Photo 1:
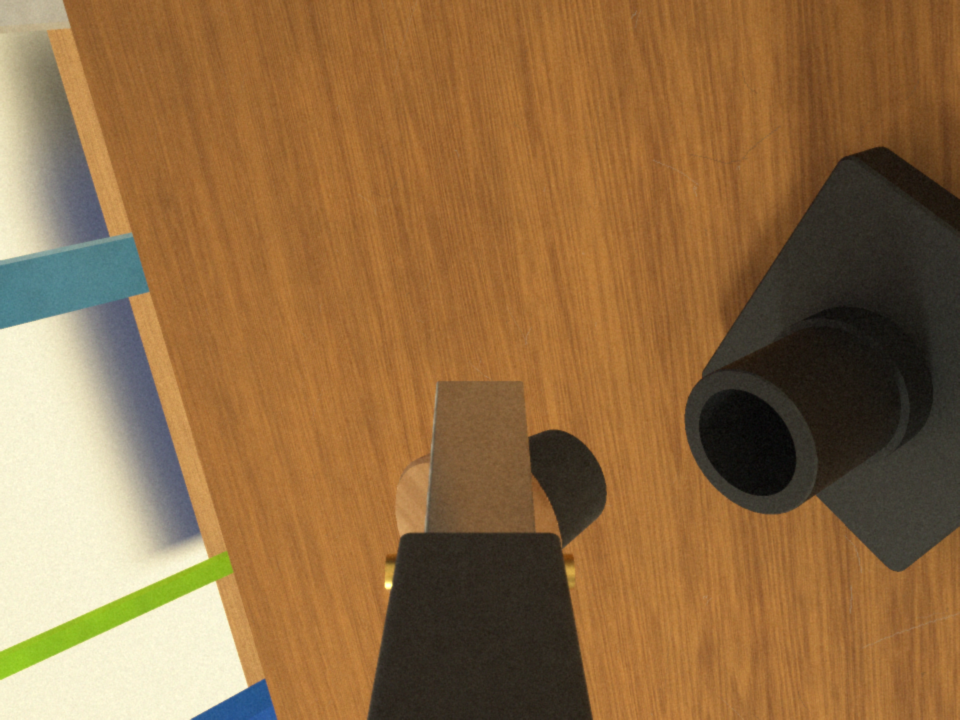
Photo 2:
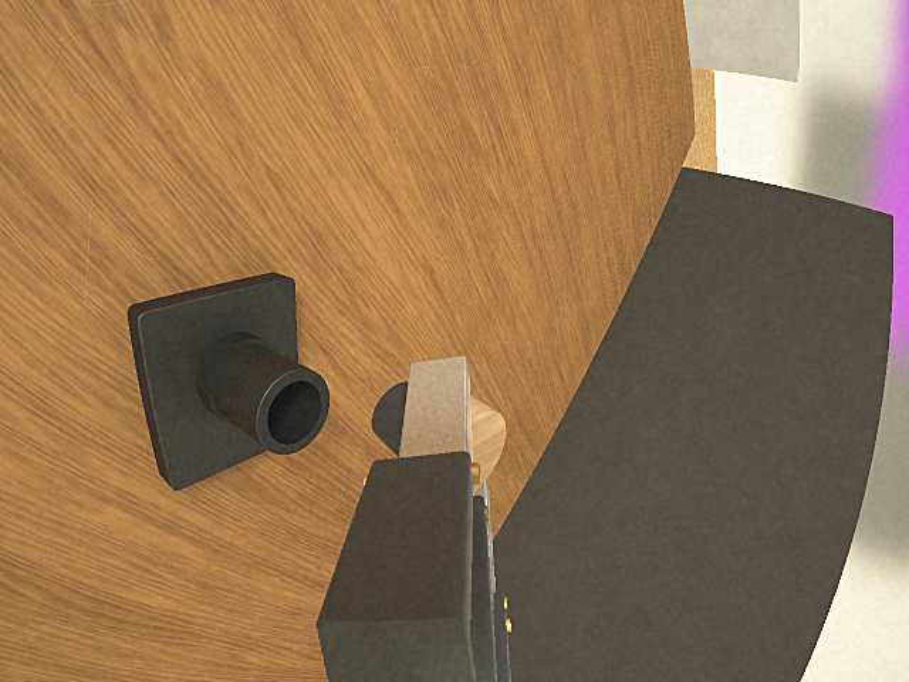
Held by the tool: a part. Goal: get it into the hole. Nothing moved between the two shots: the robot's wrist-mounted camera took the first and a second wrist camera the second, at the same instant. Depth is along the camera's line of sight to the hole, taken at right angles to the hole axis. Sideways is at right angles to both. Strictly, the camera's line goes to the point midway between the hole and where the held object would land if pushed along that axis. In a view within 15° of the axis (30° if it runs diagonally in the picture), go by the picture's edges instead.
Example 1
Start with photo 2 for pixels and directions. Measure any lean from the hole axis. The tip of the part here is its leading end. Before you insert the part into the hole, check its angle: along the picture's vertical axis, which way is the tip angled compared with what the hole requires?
Up
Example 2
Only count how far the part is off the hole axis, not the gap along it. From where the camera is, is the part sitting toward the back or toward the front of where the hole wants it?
back
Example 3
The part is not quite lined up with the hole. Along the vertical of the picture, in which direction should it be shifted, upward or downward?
Downward
